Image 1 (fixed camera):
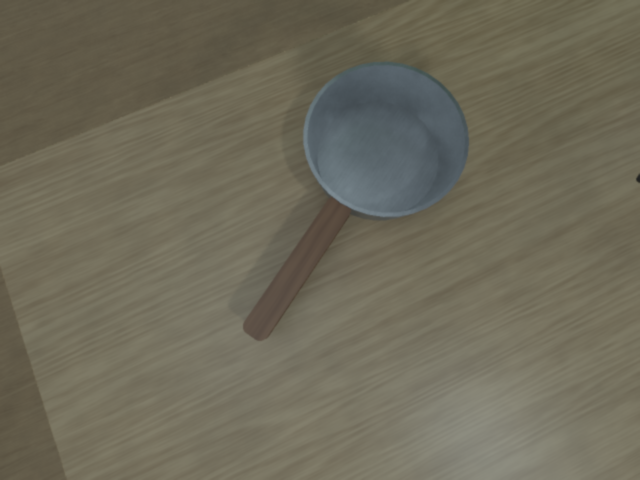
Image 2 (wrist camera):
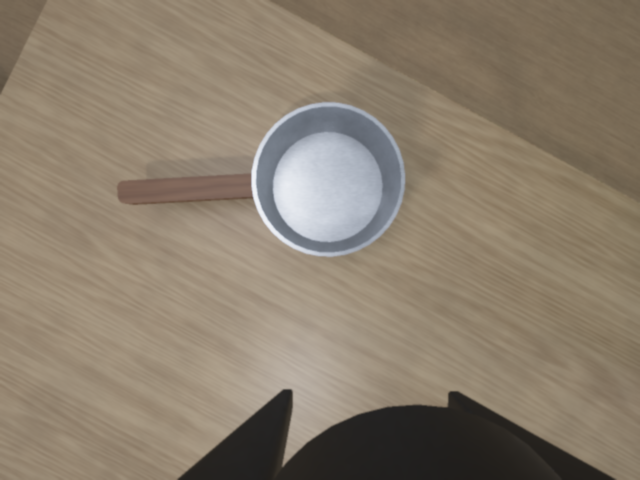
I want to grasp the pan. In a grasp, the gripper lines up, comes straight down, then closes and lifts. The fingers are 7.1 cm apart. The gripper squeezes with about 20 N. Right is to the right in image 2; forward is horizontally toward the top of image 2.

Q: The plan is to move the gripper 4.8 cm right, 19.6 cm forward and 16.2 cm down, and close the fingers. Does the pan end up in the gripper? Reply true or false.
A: false

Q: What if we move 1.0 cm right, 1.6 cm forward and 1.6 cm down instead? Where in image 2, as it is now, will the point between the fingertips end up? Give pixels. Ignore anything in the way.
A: [385, 353]

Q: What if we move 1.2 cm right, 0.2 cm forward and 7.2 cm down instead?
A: [370, 340]
